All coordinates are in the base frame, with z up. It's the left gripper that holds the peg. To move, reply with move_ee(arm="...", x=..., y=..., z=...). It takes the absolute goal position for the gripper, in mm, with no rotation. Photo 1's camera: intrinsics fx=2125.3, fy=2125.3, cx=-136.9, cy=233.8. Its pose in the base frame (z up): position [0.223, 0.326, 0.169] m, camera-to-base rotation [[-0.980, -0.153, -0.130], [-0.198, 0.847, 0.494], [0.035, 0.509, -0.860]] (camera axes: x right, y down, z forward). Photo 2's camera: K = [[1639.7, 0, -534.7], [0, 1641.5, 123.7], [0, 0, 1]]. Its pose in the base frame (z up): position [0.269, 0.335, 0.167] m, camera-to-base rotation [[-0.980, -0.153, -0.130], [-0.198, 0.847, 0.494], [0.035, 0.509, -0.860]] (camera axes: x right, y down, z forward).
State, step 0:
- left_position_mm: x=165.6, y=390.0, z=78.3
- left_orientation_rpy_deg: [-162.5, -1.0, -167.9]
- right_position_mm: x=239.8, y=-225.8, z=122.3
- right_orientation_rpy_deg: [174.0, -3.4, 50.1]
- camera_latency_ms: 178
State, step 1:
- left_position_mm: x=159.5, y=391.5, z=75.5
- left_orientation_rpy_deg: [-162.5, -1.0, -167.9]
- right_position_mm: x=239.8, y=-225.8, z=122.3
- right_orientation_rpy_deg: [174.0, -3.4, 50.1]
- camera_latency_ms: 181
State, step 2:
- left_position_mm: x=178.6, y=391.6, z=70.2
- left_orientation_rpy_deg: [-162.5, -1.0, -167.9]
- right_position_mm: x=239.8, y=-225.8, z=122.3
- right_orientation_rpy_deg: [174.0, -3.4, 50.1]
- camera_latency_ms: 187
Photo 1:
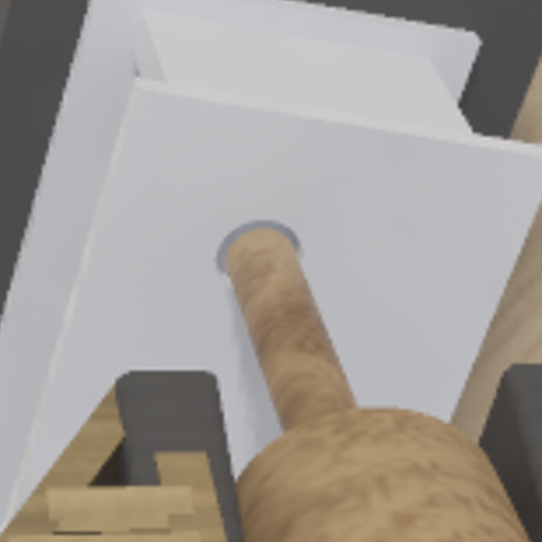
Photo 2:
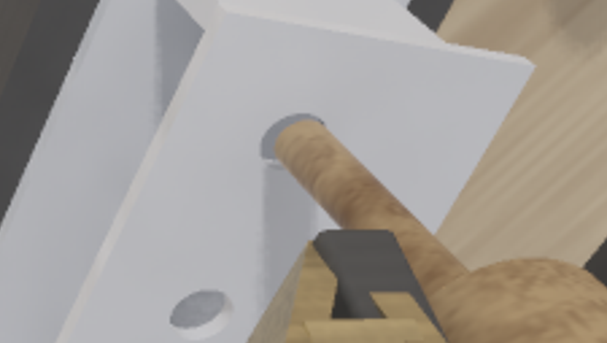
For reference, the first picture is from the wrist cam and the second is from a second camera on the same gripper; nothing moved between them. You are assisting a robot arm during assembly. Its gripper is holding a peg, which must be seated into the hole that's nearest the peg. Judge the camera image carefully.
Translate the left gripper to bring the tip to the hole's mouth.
move_ee(arm="left", x=178.1, y=392.4, z=68.5)
